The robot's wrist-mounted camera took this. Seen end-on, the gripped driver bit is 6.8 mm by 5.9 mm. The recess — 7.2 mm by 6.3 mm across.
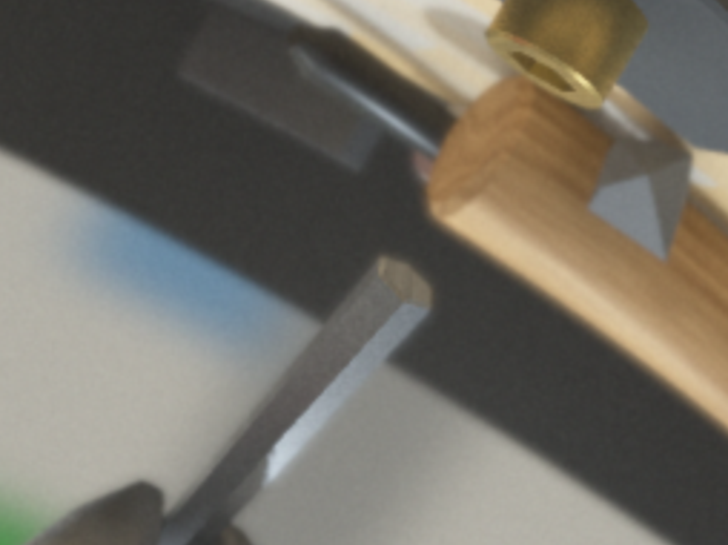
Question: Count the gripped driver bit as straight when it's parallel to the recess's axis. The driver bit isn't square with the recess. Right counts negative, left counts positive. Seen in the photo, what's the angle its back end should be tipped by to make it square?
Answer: -8.7°

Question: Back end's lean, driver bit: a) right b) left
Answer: b

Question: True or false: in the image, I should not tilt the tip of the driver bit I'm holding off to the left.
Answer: False

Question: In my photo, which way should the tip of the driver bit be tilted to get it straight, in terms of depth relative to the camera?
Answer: Away from the camera

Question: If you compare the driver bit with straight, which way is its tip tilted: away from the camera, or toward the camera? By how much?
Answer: Toward the camera, 22.0 degrees

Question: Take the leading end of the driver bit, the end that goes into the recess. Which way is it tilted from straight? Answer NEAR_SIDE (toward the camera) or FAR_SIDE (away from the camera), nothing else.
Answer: NEAR_SIDE
